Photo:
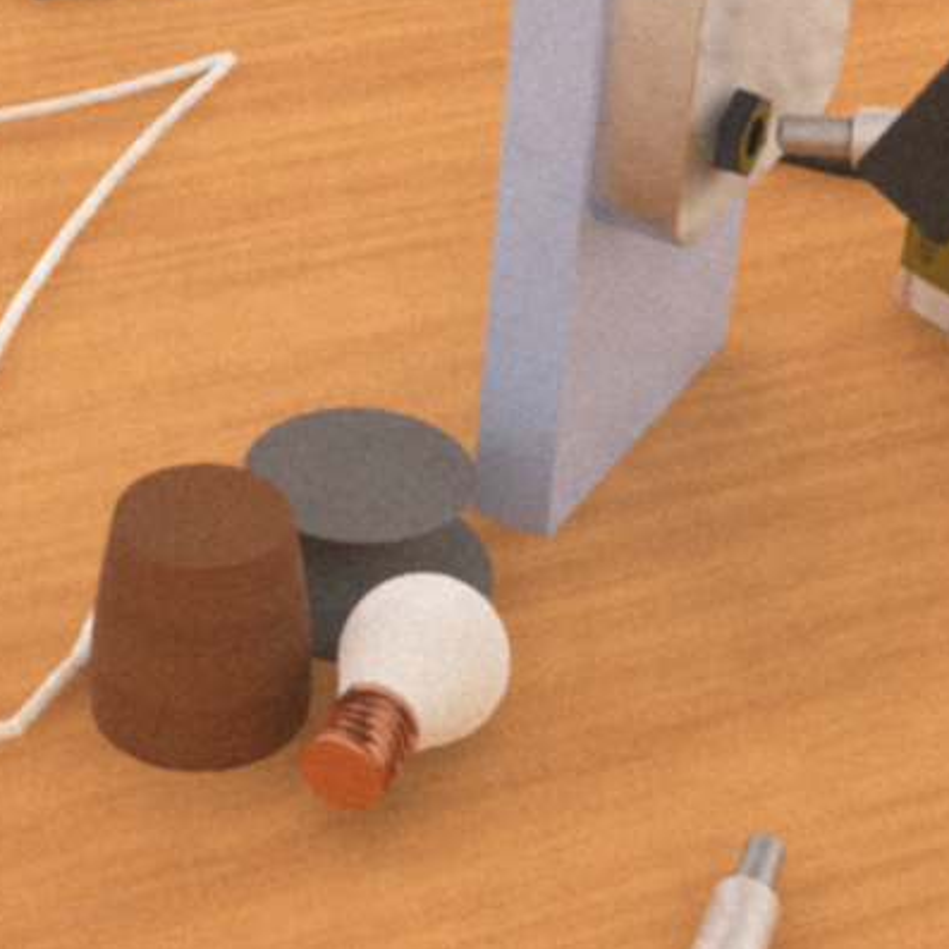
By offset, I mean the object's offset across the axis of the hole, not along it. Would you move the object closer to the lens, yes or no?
Yes
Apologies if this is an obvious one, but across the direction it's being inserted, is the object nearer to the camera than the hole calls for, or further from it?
further
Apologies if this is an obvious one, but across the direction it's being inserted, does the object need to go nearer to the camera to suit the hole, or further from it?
nearer
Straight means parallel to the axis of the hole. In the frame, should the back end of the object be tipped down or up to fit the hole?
down
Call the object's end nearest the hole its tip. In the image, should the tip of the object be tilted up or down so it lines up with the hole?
up
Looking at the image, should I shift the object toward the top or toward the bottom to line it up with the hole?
Shift it toward the bottom of the image.
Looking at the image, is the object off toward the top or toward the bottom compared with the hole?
It's off toward the top of the image.
